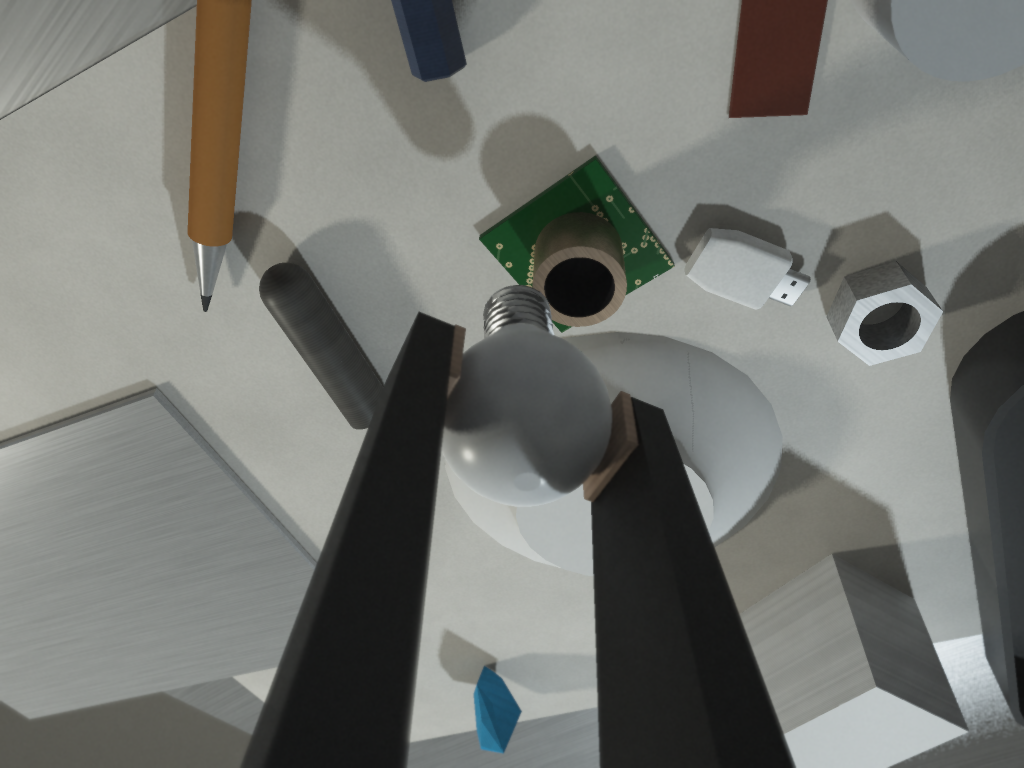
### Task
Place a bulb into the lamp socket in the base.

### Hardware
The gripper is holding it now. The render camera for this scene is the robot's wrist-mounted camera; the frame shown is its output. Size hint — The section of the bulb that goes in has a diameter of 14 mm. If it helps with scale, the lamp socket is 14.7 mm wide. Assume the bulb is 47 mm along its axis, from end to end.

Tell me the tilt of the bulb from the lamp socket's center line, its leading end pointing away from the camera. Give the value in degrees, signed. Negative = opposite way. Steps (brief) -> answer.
Leading end at (517, 311)
30 mm back along its center line: (523, 410)
If it were straight, that would be at (508, 408)
The difference has a component of 1.9 px farther from the camera
At about 4.35 px/mm, that's 1.9 / 4.35 = 0.4 mm
Its tail end leans asin(0.4 / 30) = 1° that way, so its leading end points closer to the camera
Final answer: -1
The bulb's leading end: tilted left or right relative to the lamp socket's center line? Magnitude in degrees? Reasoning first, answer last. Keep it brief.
Leading end at (517, 311)
30 mm back along its center line: (523, 410)
If it were straight, that would be at (508, 408)
The difference has a component of 14.2 px right
At about 5.77 px/mm, that's 14.2 / 5.77 = 2.5 mm
Its tail end leans asin(2.5 / 30) = 5° that way, so its leading end points left
Final answer: 5 deg left
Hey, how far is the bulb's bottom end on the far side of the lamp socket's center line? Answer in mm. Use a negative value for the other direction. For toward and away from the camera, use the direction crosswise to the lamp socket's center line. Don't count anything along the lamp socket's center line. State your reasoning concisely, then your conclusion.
Leading end at (517, 311), lamp socket at (579, 288)
Gap along the axis ≈ 7.1 mm
Pushed straight in, it lands at (518, 293)
Its miss has a component of 6.4 px farther from the camera
Scale that way ≈ 4.06 px/mm
Offset = 6.4 / 4.06 = 1.6 mm
Final answer: +1.6
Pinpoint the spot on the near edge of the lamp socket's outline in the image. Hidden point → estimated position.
(581, 257)
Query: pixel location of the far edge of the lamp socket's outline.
(577, 317)
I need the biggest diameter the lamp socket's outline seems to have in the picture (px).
71
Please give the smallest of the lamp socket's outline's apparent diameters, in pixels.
60
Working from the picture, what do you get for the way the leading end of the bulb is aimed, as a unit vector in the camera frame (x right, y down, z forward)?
[-0.03, -0.64, 0.77]
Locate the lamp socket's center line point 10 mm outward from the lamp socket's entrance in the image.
(580, 315)
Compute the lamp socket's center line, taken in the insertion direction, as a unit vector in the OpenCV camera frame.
[0.05, -0.63, 0.78]
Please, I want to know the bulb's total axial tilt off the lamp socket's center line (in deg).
5
